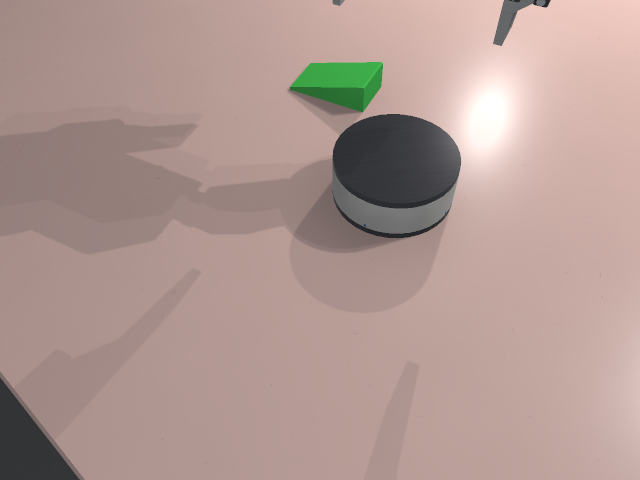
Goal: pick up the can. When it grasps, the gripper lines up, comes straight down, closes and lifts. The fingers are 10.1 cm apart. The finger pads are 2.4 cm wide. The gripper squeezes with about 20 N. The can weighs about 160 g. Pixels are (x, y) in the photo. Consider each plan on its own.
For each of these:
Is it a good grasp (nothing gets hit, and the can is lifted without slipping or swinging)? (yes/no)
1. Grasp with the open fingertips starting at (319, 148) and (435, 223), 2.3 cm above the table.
yes
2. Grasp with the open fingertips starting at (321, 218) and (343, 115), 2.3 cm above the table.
no
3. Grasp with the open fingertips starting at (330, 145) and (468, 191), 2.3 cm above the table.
yes
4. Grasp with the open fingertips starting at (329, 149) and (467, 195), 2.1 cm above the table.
yes
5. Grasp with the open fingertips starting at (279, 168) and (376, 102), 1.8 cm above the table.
no
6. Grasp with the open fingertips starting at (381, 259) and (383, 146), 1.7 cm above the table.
no
